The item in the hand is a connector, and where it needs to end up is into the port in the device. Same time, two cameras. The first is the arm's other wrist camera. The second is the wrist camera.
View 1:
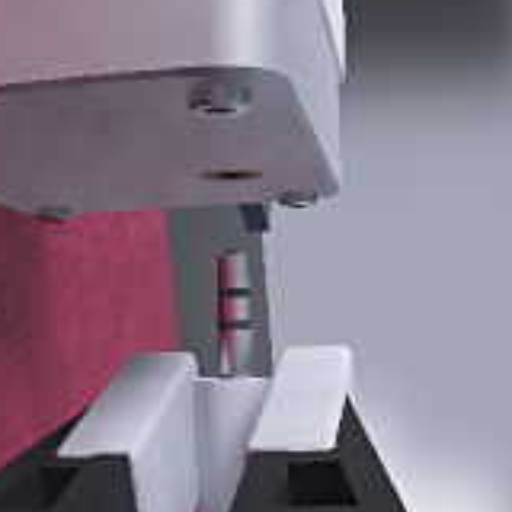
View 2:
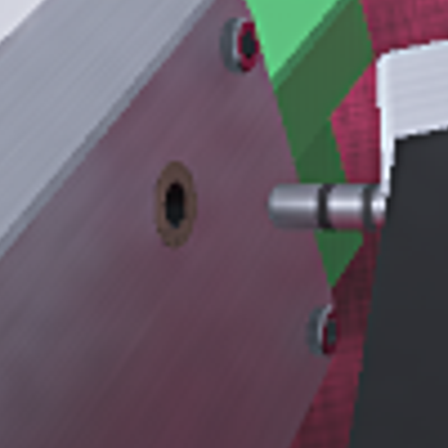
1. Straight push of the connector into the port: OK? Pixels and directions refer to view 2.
Yes. It's lined up and straight, so guide it straight in.
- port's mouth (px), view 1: (231, 175)
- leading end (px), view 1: (232, 251)
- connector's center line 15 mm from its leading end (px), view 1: (236, 387)
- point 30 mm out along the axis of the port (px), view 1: (239, 446)
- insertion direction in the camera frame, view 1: [-0.04, -1.00, 0.00]
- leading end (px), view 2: (274, 206)
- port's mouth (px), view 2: (175, 204)
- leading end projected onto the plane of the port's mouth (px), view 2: (175, 205)
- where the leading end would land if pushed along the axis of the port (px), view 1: (230, 175)
